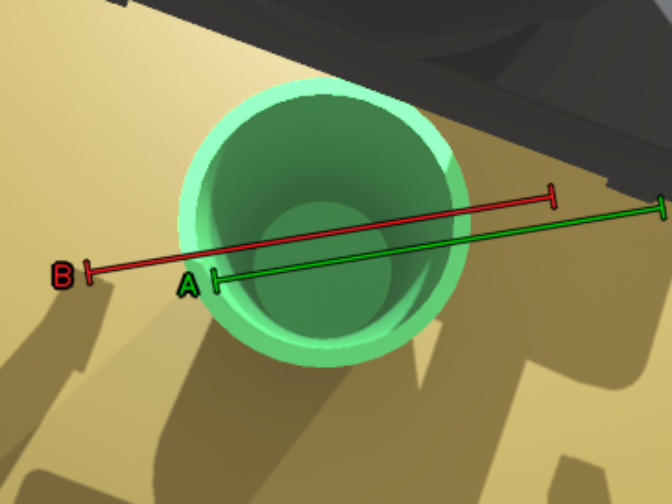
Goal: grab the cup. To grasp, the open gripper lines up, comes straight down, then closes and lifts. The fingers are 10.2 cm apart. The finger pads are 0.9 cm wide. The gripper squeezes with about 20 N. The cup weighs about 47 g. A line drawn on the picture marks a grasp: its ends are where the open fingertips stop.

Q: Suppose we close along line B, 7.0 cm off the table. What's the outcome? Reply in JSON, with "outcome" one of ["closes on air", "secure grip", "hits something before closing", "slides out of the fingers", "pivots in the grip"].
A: {"outcome": "secure grip"}
